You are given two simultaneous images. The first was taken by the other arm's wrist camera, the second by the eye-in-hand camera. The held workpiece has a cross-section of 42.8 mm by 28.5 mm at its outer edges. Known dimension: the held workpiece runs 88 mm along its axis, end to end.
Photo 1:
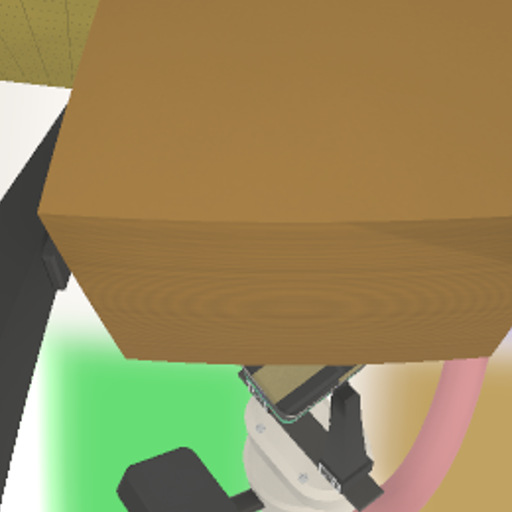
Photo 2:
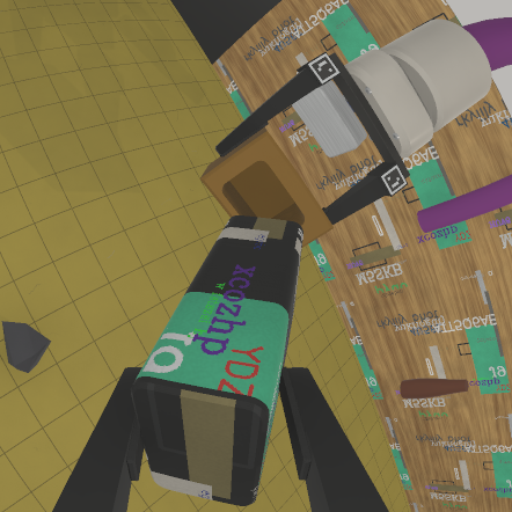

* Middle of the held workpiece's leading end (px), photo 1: [317, 338]
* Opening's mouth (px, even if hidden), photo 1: [302, 249]
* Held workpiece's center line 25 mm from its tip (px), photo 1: [312, 350]
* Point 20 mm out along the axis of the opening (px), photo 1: [301, 291]
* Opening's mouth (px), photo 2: [264, 204]
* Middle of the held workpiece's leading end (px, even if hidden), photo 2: [263, 267]
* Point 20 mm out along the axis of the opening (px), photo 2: [265, 214]
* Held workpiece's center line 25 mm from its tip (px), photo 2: [251, 302]
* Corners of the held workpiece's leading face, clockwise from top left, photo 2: [230, 215], [301, 223], [291, 314], [229, 305]
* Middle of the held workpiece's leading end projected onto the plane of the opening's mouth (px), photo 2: [259, 218]
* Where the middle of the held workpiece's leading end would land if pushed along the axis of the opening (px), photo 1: [326, 220]

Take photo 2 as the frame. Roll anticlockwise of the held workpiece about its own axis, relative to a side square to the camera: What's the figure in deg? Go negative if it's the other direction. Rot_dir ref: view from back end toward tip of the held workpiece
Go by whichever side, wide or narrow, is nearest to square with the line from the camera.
12

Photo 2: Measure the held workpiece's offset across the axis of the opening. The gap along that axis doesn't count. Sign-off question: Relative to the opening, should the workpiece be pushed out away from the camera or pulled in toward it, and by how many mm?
In toward the camera, 7.7 mm

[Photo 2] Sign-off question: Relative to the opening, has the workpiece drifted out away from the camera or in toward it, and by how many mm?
Out away from the camera, 7.7 mm

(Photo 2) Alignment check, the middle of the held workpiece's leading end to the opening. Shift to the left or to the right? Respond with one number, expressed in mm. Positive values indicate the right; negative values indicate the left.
3.6

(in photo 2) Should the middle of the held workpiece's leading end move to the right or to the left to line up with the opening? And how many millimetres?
3.6 mm right

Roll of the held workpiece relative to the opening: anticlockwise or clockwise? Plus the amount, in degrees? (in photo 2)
38 degrees clockwise

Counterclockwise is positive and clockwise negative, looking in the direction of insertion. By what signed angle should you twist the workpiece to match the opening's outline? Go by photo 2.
+38°

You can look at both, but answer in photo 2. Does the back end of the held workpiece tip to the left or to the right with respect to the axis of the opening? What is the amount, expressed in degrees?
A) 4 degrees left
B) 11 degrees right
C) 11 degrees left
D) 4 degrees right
C

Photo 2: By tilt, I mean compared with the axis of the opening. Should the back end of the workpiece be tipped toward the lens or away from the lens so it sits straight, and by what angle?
Toward the lens, 5°

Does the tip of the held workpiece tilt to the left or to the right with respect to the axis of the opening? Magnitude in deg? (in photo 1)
2 degrees right
